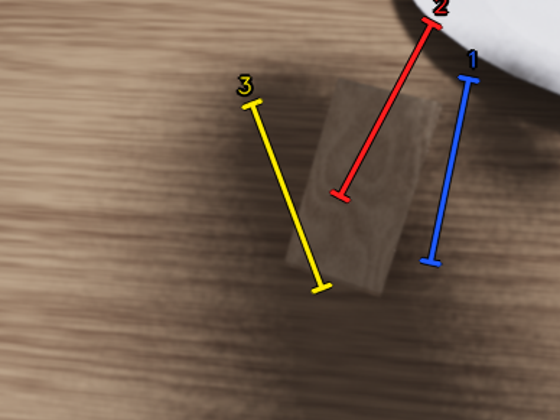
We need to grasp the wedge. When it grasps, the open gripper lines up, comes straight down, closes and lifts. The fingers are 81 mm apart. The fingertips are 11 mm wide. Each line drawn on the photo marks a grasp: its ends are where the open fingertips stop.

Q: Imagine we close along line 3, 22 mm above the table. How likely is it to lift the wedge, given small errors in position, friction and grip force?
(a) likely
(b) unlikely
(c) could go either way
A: b
